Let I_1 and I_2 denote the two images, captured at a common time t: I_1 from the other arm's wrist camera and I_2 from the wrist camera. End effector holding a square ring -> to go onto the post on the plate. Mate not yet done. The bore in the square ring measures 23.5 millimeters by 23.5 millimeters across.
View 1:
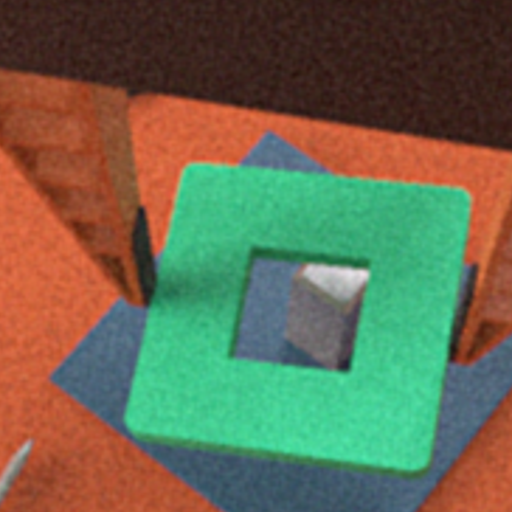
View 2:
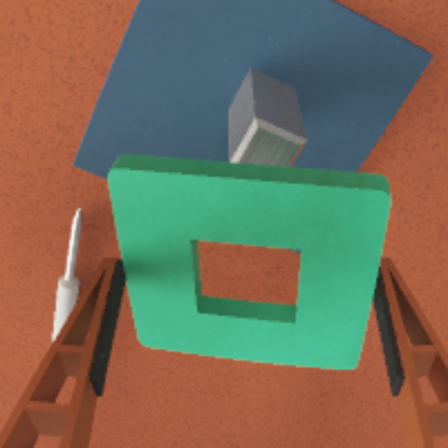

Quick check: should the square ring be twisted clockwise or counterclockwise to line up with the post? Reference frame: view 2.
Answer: clockwise
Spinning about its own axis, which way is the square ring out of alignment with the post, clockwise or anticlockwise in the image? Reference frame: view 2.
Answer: It's out anticlockwise.
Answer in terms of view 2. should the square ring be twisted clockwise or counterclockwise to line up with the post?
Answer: clockwise
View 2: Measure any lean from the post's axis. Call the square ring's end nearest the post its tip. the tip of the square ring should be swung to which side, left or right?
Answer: left
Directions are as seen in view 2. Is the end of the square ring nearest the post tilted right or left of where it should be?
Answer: right
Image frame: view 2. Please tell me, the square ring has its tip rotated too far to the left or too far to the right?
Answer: Too far to the right.
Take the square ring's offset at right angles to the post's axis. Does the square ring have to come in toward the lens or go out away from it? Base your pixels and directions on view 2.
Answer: in
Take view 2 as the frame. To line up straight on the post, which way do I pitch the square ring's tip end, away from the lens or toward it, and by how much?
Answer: Away from the lens, 1.7°
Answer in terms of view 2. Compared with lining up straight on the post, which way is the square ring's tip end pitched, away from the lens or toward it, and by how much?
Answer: Toward the lens, 1.7°
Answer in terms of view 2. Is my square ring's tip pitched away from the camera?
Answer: No.
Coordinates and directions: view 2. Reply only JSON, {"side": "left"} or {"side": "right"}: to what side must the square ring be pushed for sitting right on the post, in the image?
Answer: {"side": "right"}
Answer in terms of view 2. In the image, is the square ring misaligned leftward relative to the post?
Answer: Yes
